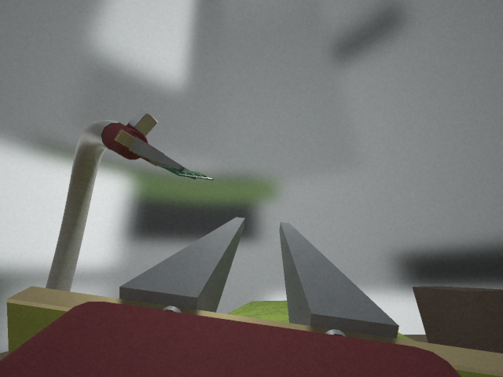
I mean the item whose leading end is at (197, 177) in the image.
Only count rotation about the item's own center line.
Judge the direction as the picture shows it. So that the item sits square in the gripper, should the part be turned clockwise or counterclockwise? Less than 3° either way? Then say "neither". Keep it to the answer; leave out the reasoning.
Clockwise

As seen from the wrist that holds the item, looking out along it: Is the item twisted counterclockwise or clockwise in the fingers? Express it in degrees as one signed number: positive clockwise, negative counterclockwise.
18

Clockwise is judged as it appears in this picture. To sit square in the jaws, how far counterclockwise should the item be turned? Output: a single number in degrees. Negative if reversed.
-18
